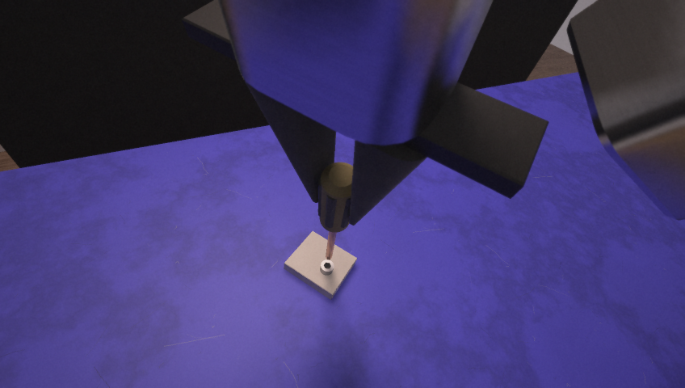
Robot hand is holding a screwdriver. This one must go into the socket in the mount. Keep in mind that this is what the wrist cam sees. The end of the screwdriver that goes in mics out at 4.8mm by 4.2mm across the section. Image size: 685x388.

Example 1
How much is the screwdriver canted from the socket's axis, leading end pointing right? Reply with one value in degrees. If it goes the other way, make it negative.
1

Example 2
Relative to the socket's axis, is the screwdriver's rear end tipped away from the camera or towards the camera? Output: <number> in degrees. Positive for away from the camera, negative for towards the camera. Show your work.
Leading end at (328, 257)
50 mm back along its center line: (332, 236)
If it were straight, that would be at (339, 216)
The difference has a component of 19.5 px towards the camera
At about 1.27 px/mm, that's 19.5 / 1.27 = 15.4 mm
Its rear end leans asin(15.4 / 50) = 18° that way, so its leading end points away from the camera
So: -18

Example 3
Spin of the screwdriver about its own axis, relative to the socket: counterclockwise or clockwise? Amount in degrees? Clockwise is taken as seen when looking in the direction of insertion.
Can't tell exactly from this view: probably between 29 deg clockwise and 14 deg counterclockwise. A closer look or another angle would help.

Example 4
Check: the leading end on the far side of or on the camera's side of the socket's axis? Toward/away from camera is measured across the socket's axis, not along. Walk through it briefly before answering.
Leading end at (328, 257), socket at (327, 265)
Gap along the axis ≈ 7.9 mm
Pushed straight in, it lands at (327, 262)
Its miss has a component of 3.0 px away from the camera
Scale that way ≈ 1.14 px/mm
Offset = 3.0 / 1.14 = 2.6 mm
So: far side

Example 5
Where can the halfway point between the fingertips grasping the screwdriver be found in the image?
(340, 202)

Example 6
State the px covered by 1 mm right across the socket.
1.3

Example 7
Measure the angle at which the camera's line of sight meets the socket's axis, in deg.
31 deg

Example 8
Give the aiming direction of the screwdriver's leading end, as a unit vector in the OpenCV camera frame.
[-0.09, 0.43, 0.90]

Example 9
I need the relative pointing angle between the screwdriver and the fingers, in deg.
5 deg

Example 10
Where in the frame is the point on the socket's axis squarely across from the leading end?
(328, 260)

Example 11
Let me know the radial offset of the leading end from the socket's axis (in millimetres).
2.8 mm
